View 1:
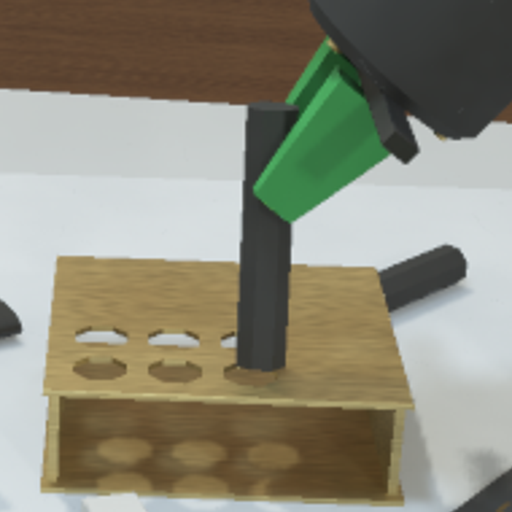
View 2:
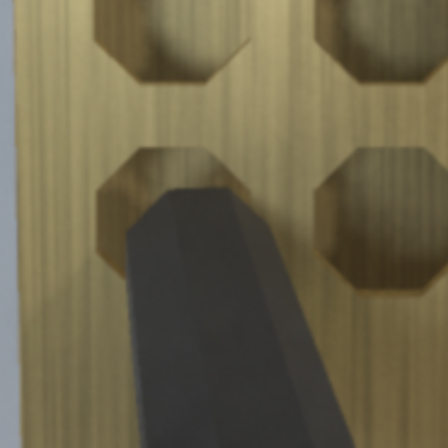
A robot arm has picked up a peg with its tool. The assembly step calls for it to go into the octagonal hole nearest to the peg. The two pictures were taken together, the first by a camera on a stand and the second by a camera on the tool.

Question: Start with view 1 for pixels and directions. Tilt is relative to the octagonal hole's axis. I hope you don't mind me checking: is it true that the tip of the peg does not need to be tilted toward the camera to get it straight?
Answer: Yes
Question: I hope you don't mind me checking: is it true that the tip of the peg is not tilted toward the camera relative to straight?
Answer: No
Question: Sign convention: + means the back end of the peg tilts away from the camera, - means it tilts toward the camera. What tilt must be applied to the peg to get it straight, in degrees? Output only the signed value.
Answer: -8
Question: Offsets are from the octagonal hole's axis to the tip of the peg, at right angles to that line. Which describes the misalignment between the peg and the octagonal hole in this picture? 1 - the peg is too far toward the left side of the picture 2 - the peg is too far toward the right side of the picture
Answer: 2
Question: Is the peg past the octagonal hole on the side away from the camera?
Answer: Yes
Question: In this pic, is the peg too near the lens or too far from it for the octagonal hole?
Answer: Too far
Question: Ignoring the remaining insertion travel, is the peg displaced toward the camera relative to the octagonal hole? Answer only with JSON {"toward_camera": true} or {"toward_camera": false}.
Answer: {"toward_camera": false}
